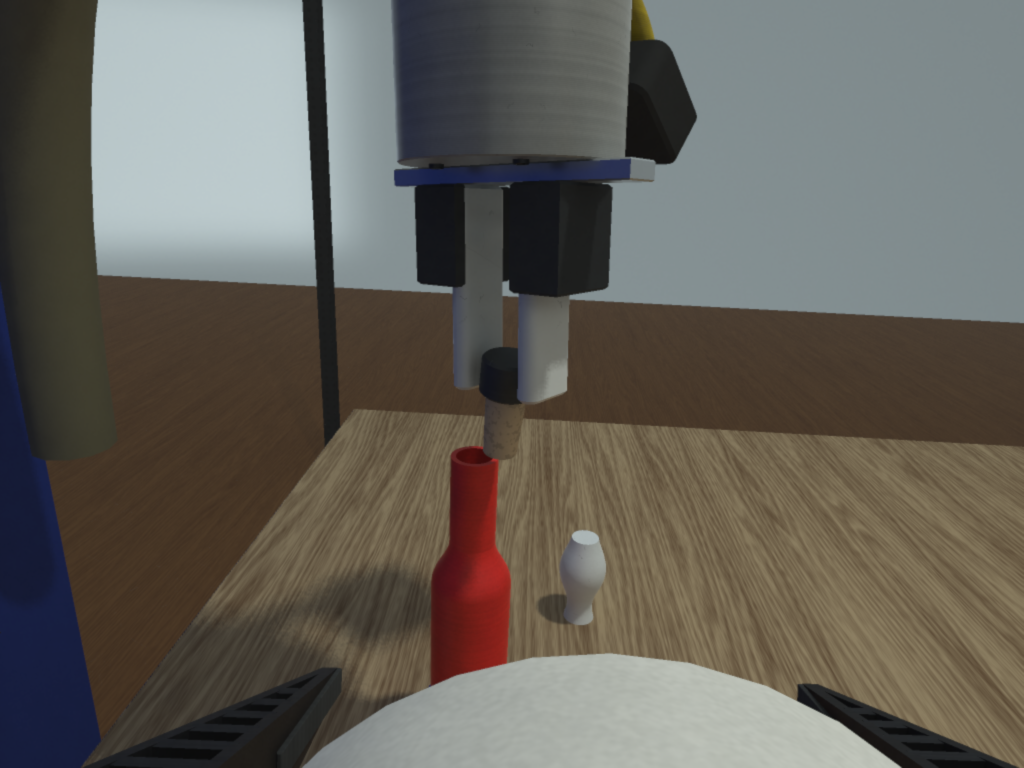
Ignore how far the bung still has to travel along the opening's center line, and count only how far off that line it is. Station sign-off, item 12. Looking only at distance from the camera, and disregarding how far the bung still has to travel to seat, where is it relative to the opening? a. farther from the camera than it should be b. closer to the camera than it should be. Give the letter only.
b
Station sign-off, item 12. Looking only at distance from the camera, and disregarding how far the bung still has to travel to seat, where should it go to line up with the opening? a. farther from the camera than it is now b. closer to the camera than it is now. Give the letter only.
a
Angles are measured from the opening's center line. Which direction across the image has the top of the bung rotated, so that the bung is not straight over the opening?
Right
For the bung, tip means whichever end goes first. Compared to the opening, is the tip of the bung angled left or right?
Left.
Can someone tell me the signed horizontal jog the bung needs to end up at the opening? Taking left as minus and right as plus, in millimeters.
-9.4 mm
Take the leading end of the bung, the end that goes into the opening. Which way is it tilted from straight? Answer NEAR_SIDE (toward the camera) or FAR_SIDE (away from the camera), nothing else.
FAR_SIDE
